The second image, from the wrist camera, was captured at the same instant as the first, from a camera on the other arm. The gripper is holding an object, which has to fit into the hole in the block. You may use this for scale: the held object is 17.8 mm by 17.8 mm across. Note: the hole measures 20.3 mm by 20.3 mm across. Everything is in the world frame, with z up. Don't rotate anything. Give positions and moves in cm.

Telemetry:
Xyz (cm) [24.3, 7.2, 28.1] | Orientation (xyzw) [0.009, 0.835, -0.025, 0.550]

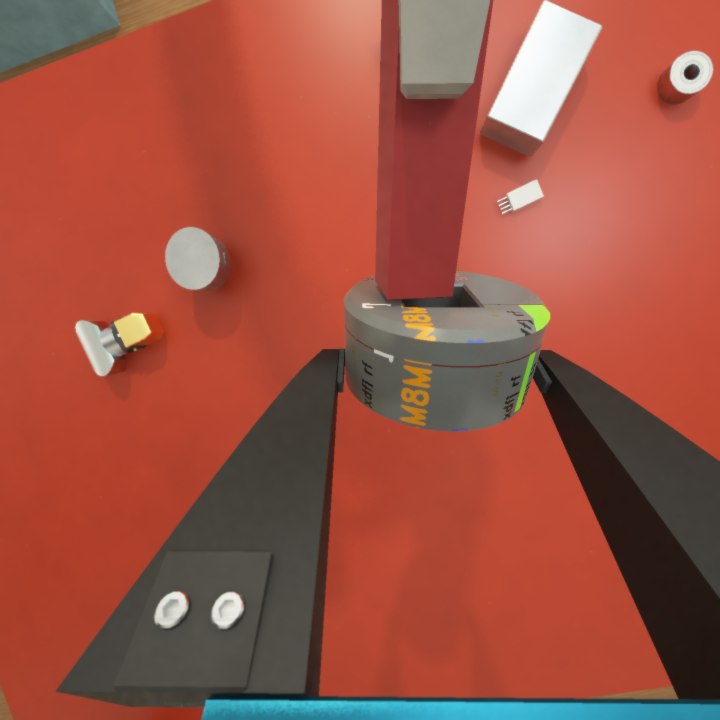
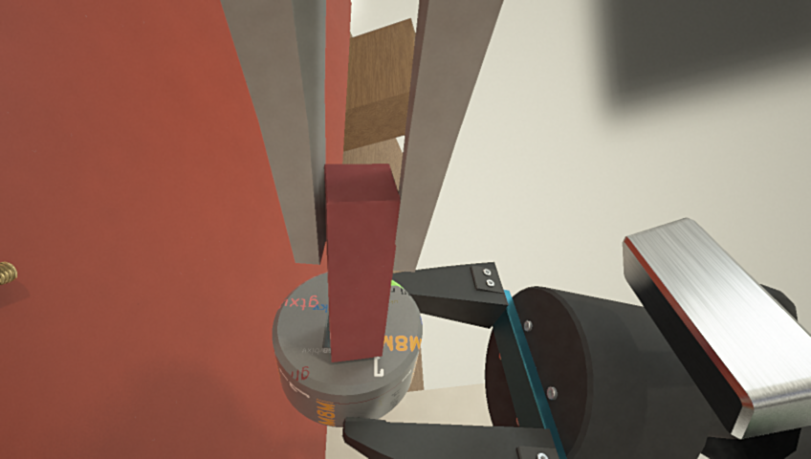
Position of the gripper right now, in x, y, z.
[24.3, 7.2, 28.1]
